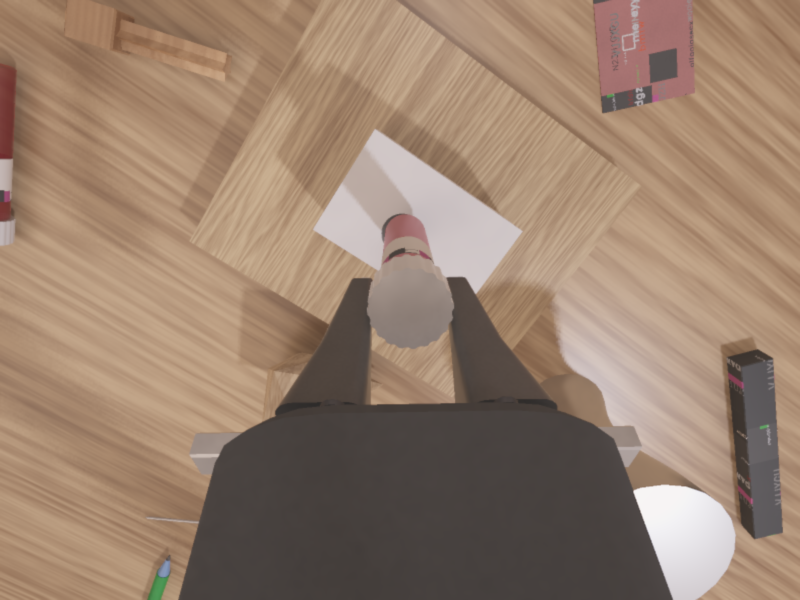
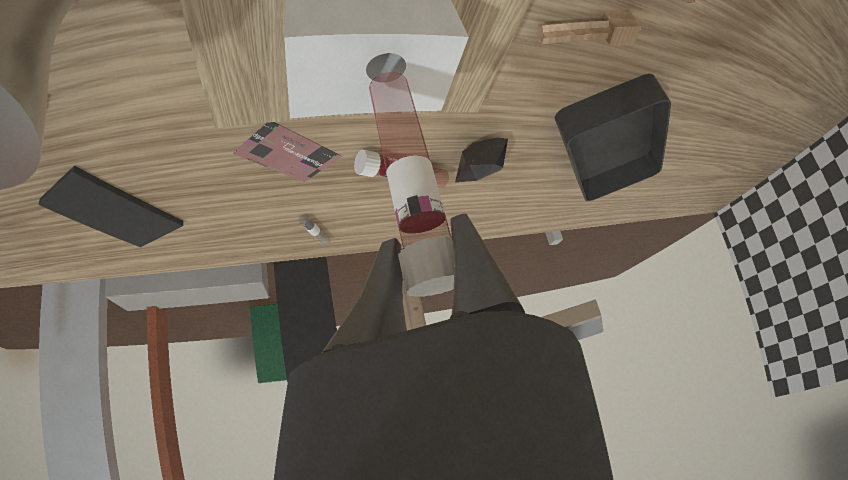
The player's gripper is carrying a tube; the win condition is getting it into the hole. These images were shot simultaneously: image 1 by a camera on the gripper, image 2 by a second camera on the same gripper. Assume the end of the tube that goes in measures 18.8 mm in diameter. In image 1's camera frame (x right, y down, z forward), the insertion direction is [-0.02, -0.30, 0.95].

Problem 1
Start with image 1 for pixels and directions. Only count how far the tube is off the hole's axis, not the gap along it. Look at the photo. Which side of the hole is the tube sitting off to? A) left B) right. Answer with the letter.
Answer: B
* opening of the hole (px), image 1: (401, 234)
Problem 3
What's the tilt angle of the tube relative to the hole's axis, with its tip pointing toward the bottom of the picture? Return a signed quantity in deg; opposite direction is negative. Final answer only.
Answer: -0.2
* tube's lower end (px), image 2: (388, 84)
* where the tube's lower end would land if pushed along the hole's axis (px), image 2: (385, 71)
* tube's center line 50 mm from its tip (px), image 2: (409, 169)
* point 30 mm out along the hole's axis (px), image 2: (396, 112)
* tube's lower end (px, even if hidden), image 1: (405, 234)
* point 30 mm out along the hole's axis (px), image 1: (403, 248)
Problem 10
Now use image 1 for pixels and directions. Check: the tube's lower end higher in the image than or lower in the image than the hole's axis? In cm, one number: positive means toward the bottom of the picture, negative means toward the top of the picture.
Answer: -0.19
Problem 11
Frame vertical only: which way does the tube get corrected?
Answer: Toward the bottom
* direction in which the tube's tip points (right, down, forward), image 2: [-0.21, -0.90, 0.38]
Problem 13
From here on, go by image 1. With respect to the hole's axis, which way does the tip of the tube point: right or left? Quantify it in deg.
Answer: right, 0.7°
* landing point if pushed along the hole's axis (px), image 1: (404, 230)
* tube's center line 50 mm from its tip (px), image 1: (407, 261)
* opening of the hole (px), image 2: (386, 68)
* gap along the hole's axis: 0.94 cm
